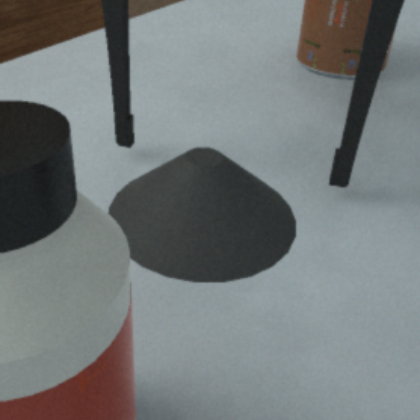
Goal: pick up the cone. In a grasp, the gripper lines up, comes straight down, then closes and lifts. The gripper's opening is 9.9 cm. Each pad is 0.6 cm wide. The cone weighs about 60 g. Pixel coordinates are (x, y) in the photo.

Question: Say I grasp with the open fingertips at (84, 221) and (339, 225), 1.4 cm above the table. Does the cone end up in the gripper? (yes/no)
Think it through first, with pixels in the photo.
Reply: Way in: clear.
The fingers overlap it by 0.3 cm from their tips.
They meet a corner or a slope.
That's too steep for friction to hold.
Answer: no
